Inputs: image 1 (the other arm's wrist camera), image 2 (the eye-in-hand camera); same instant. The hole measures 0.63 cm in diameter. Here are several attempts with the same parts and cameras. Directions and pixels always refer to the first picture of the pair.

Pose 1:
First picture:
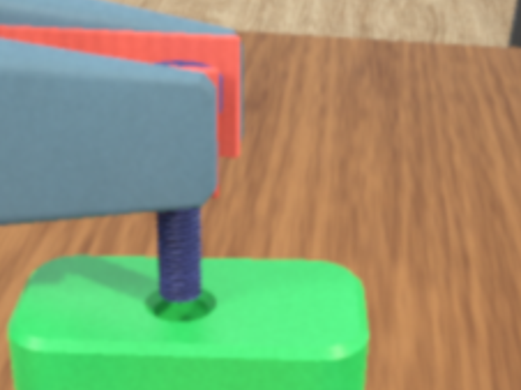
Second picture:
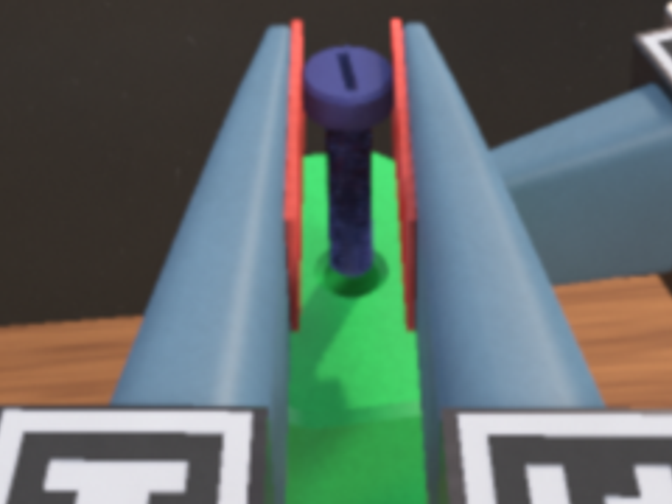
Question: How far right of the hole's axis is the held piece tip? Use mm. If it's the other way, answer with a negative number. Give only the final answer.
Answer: 0.0

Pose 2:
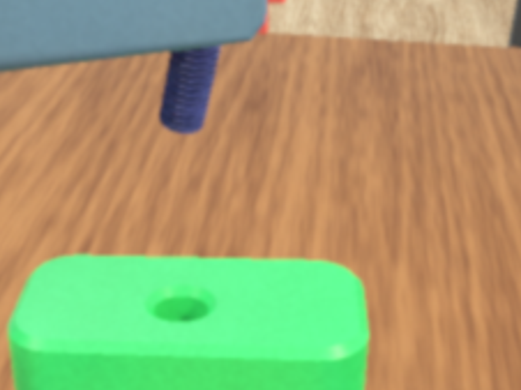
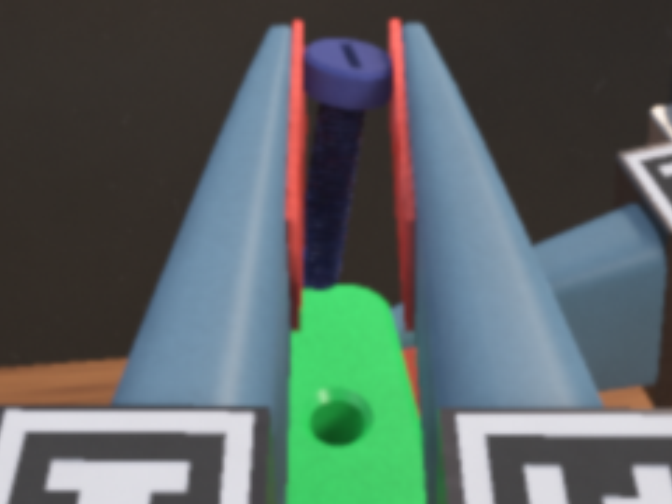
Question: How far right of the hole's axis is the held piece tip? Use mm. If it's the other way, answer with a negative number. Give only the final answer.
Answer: +0.5

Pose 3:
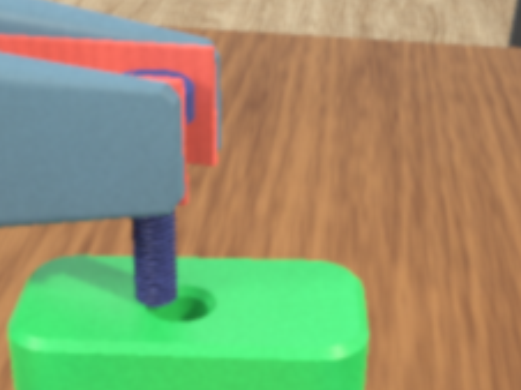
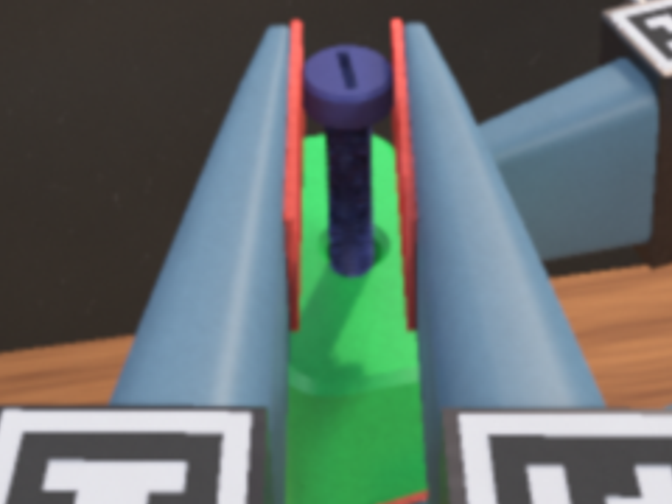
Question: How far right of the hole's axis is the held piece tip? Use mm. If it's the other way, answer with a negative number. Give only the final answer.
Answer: -2.7

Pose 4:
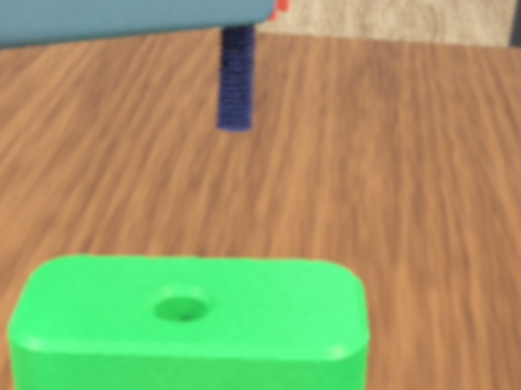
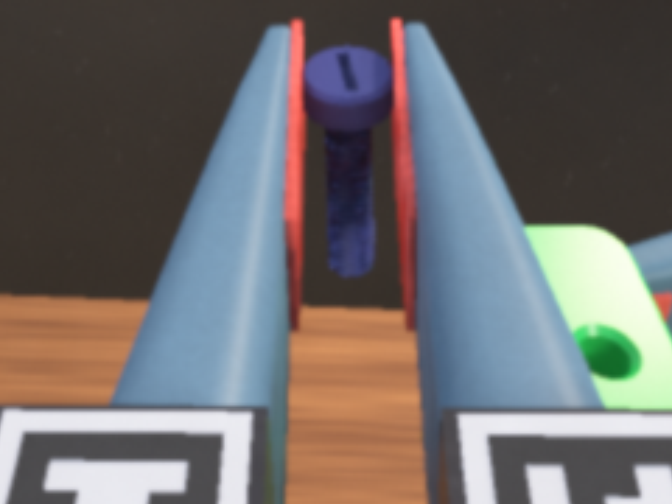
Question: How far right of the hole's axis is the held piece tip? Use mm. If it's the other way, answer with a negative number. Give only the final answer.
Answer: +6.7

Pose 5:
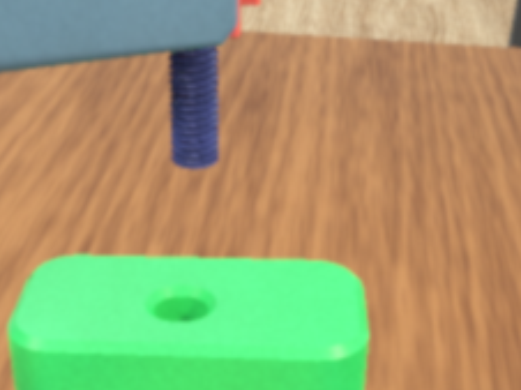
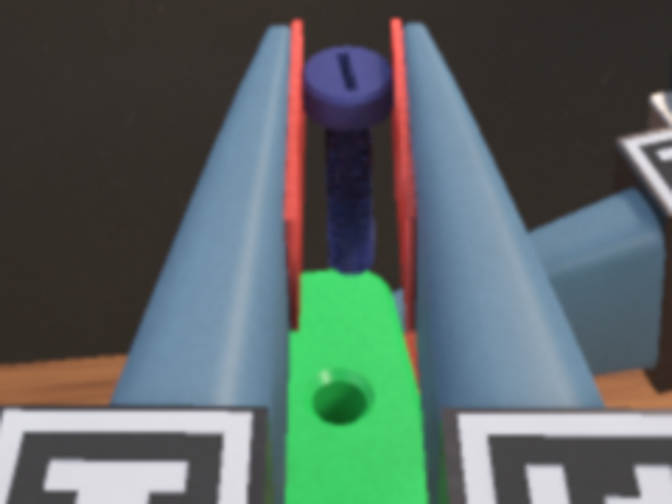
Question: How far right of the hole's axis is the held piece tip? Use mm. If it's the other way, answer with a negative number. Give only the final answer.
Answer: +1.9

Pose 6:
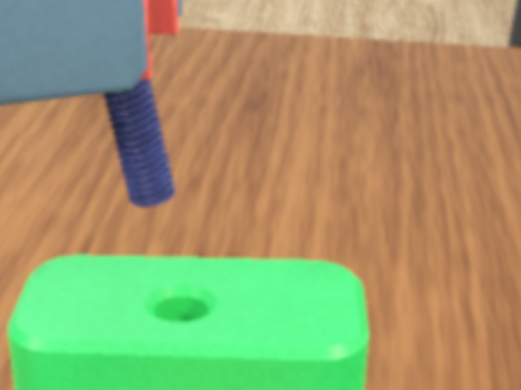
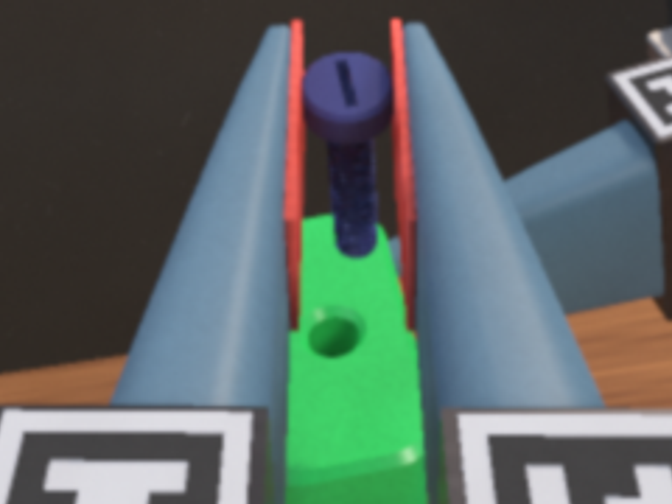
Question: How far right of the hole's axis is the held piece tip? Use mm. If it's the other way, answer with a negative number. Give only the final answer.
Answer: -2.6
